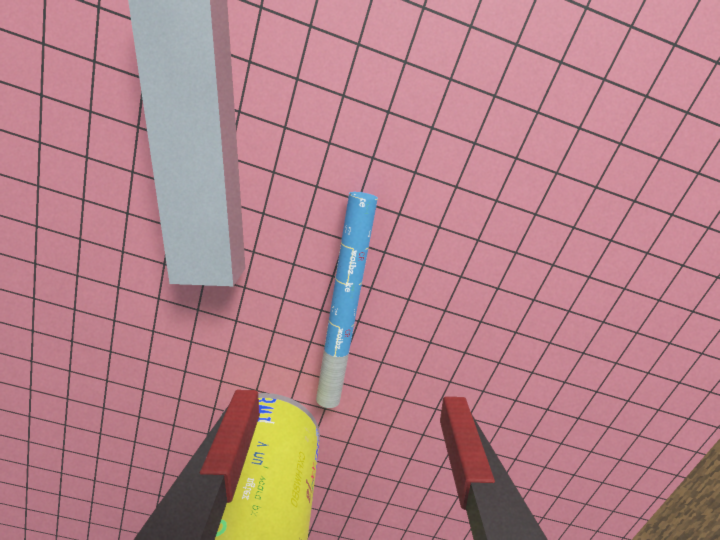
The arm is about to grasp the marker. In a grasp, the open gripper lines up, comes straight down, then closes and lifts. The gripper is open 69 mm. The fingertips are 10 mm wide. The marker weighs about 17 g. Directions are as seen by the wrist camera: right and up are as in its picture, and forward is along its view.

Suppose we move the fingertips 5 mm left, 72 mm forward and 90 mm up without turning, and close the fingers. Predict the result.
It's held firmly, and lifts cleanly.

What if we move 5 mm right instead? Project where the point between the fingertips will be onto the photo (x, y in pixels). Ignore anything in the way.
(363, 406)

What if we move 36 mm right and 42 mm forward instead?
(427, 377)

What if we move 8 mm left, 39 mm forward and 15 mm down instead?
(335, 411)

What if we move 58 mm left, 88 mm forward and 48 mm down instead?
(256, 438)

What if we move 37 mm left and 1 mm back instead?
(251, 407)

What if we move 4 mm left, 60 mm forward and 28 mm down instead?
(345, 422)

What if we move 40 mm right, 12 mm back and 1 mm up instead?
(462, 415)

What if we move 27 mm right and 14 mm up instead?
(422, 368)
